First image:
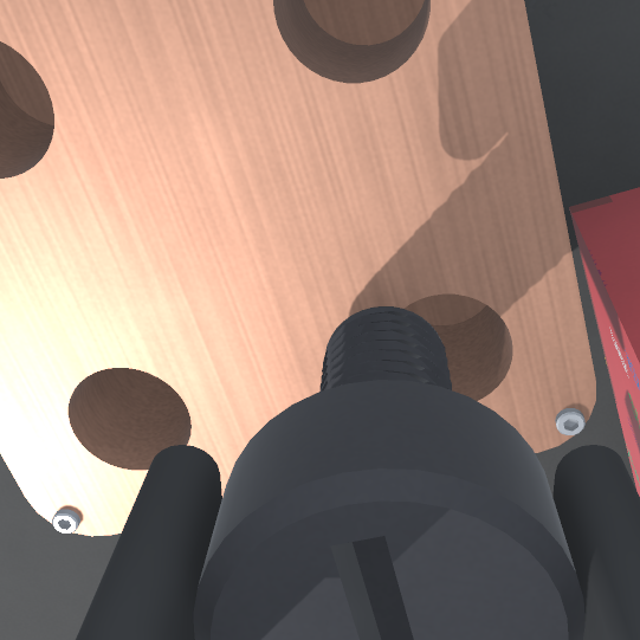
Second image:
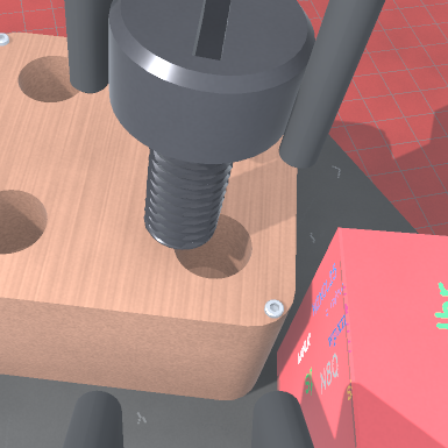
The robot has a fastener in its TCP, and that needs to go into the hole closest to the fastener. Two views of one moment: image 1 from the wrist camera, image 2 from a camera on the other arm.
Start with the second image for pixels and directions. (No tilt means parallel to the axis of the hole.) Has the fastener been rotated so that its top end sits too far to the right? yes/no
yes
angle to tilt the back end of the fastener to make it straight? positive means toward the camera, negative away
+3°
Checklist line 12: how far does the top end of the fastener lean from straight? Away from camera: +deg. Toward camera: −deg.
3°
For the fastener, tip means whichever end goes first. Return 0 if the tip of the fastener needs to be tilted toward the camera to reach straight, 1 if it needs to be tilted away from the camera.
1
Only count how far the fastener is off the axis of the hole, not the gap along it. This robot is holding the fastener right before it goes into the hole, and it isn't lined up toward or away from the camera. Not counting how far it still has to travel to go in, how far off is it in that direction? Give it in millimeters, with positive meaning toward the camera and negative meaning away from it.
-3.4 mm
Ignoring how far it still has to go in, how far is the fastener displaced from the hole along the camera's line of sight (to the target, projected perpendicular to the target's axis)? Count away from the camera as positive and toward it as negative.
+3.4 mm
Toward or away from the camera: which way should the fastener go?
Toward the camera
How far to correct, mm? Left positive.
-9.5 mm
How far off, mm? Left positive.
9.5 mm
